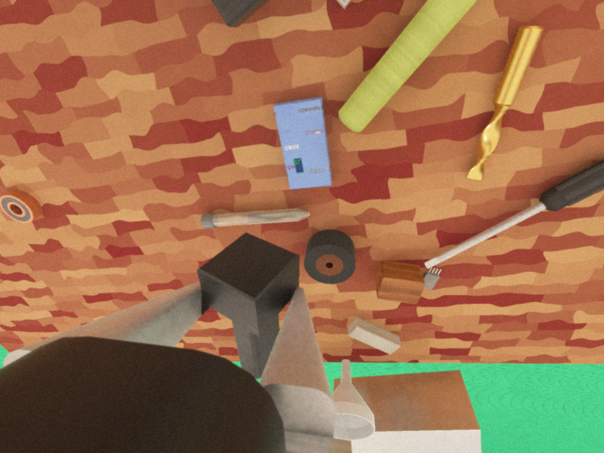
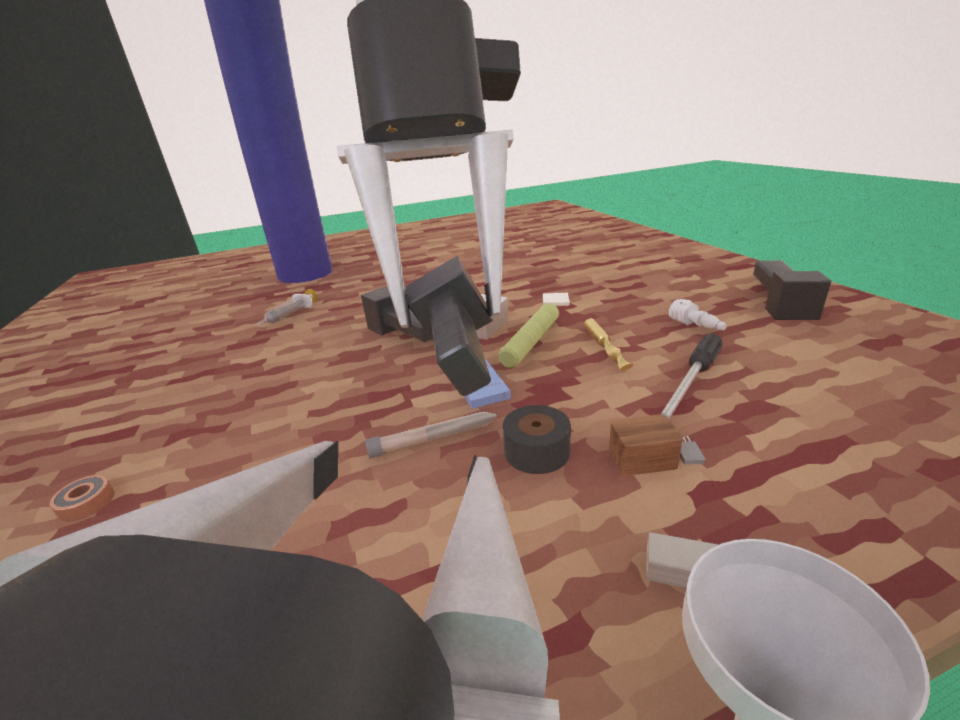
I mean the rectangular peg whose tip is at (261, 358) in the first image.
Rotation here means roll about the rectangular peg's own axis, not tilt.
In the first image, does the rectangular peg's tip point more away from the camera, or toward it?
Away

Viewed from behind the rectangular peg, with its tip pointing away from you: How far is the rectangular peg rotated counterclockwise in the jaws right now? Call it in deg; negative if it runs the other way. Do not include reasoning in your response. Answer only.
-25

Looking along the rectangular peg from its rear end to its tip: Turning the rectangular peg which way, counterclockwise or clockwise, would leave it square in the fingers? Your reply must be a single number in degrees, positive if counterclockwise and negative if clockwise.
25

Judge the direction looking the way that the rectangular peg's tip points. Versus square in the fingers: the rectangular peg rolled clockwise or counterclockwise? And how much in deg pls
Clockwise, 25 degrees
